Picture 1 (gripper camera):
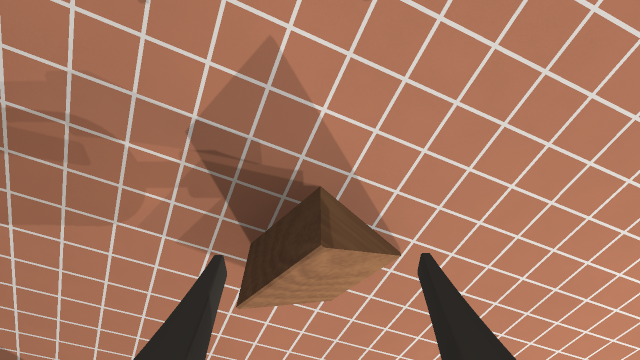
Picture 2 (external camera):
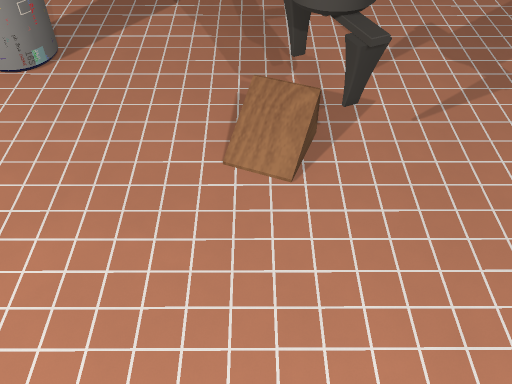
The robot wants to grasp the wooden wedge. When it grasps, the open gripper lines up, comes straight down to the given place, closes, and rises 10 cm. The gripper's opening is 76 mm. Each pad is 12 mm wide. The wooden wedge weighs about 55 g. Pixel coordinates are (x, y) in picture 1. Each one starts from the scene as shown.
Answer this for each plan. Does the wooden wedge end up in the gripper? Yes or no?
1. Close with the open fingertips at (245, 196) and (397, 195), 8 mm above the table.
No
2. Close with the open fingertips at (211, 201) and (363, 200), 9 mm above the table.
No
